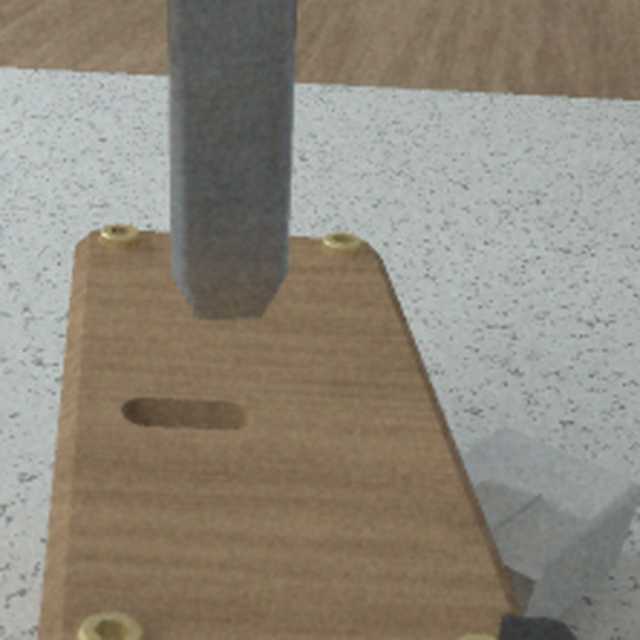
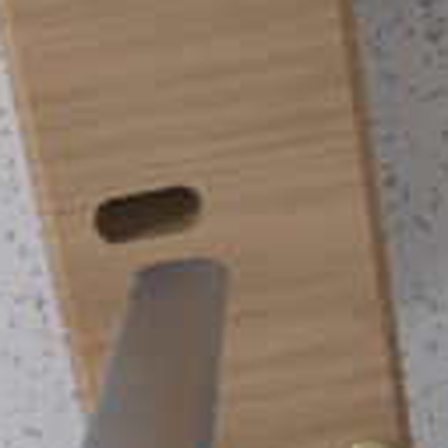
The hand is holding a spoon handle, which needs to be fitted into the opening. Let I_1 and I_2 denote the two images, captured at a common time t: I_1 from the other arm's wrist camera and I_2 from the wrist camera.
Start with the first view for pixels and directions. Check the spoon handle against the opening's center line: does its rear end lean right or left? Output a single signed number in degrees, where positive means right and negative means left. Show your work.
Leading end at [229, 315]
20 mm back along its center line: [231, 81]
If it were straight, that would be at [256, 85]
The difference has a component of 25.7 px left
At about 12.87 px/mm, that's 25.7 / 12.87 = 2.0 mm
Its rear end leans asin(2.0 / 20) = 6° that way, so its leading end points right
So: -6
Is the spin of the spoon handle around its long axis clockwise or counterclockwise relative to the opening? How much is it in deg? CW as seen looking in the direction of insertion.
3 degrees clockwise
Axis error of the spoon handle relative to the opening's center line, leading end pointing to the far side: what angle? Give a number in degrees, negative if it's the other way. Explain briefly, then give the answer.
Leading end at [229, 315]
20 mm back along its center line: [231, 81]
If it were straight, that would be at [256, 85]
The difference has a component of 3.8 px to the far side
At about 3.76 px/mm, that's 3.8 / 3.76 = 1.0 mm
Its rear end leans asin(1.0 / 20) = 3° that way, so its leading end points to the near side
So: -3
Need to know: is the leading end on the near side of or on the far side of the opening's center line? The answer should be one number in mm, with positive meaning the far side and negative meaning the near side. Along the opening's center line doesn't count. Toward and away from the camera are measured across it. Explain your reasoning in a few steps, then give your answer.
The first view: leading end at [229, 315], opening at [186, 413]
The second view: leading end at [182, 268], opening at [148, 214]
Let g be the gap along the axis, d the offset away from the first view's camera, and s the offset to the right in the first view
s ≈ 2.9 mm
In the first view it looks 8.9 mm out along the axis: 0.86 g + 0.51 d - 0.01 s = 8.9
In the second view it looks 5.9 mm out along the axis: 0.26 g - 0.96 d + 0.04 s = 5.9
Solving: g = 12.0 mm, d = -2.8 mm
So: -2.8
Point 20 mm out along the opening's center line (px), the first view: [206, 214]
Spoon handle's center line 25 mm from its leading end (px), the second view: [168, 338]
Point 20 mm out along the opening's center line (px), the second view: [155, 268]
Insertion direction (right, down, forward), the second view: [0.00, -0.38, 0.92]
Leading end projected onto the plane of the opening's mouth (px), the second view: [176, 236]
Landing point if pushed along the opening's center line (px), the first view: [215, 431]
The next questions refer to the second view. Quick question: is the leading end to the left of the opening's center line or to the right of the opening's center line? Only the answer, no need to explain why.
Right
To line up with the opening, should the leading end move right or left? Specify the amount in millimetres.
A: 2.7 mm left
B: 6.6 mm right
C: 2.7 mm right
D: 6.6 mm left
A
